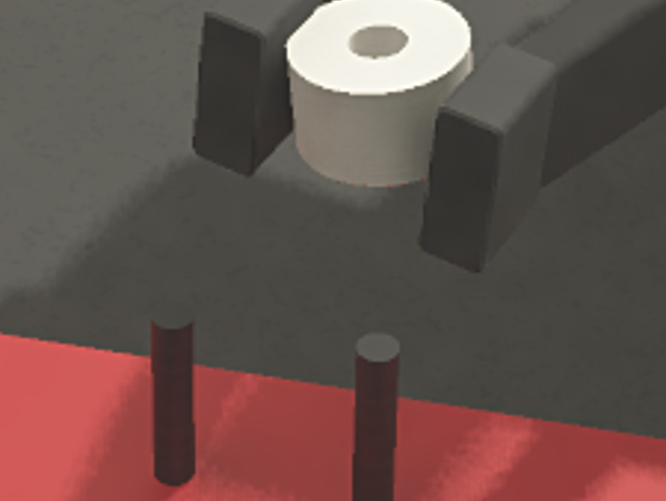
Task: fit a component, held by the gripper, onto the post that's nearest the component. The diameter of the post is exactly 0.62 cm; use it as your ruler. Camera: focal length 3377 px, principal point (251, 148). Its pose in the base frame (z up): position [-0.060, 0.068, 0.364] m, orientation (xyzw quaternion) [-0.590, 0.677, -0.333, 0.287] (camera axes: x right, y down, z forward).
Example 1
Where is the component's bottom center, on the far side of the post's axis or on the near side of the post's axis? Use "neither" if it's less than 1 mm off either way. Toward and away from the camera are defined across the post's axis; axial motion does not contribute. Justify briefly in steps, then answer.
Bottom at (386, 134), post at (378, 347)
Gap along the axis ≈ 36.2 mm
Pushed straight on, it lands at (379, 336)
Its miss has a component of 11.0 px to the far side
Scale that way ≈ 4.64 px/mm
Offset = 11.0 / 4.64 = 2.4 mm
=> far side
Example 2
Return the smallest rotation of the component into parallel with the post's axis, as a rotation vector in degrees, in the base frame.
[5, -4, 0]
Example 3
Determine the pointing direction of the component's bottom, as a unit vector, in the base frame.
[-0.06, -0.09, -0.99]
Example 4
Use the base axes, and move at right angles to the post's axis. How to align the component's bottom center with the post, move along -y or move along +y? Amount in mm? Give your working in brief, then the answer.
Move right ≈ -0.1 mm, along [-0.19, -0.98, 0.00]
Move to the far side ≈ -2.4 mm, along [0.98, -0.19, 0.00]
y: -0.1 × -0.98 + -2.4 × -0.19 = 0.6 mm
=> +y, 0.6 mm
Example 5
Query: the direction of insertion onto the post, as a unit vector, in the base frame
[0.00, 0.00, -1.00]
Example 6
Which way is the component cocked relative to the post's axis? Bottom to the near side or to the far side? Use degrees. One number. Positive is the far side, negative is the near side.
-3
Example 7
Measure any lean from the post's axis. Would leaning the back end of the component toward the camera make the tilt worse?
No
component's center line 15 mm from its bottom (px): (378, 42)
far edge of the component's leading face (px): (388, 84)
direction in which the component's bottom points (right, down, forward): [0.10, 0.82, 0.57]
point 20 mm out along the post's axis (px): (382, 238)
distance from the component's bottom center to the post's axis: 2.4 mm
